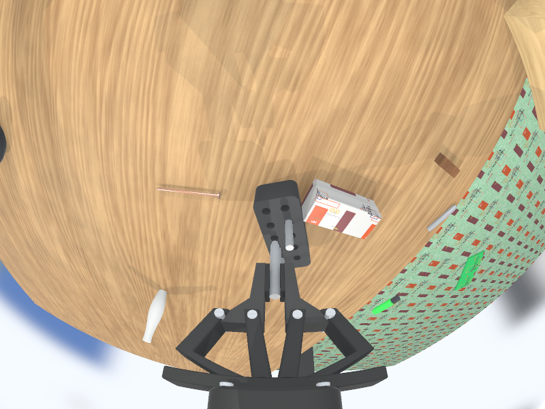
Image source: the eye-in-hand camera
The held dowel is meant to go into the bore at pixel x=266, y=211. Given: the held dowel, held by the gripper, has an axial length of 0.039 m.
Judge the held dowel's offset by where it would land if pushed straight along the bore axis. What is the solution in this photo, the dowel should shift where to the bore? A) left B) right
A
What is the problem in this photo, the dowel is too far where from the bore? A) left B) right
B
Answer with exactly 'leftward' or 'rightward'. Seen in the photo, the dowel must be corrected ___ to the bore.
leftward
